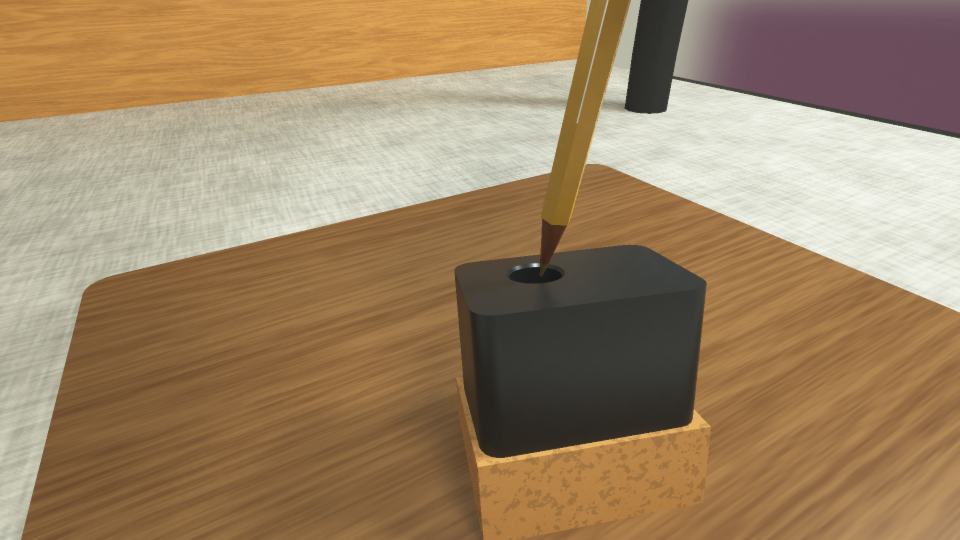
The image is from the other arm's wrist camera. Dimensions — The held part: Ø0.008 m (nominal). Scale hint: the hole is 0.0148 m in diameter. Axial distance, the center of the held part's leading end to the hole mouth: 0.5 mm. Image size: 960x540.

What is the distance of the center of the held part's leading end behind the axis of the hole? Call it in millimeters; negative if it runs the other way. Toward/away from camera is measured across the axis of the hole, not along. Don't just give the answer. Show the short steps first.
Leading end at [541, 275], hole at [535, 272]
Gap along the axis ≈ 0.5 mm
Pushed straight in, it lands at [541, 277]
Its miss has a component of 4.3 px toward the viewer
Scale that way ≈ 1.26 px/mm
Offset = 4.3 / 1.26 = 3.4 mm
=> -3.4

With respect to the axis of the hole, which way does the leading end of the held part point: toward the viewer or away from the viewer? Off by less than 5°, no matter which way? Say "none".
Away

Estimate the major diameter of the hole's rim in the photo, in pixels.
53 px

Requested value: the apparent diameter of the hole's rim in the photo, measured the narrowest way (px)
18 px

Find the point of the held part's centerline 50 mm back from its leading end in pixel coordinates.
[587, 92]

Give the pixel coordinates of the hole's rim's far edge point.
[535, 264]

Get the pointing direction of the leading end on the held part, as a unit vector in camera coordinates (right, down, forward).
[-0.12, 0.78, 0.62]

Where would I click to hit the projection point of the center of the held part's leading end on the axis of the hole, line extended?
[535, 271]

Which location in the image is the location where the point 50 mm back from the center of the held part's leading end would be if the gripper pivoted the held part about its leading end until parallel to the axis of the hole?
[537, 79]
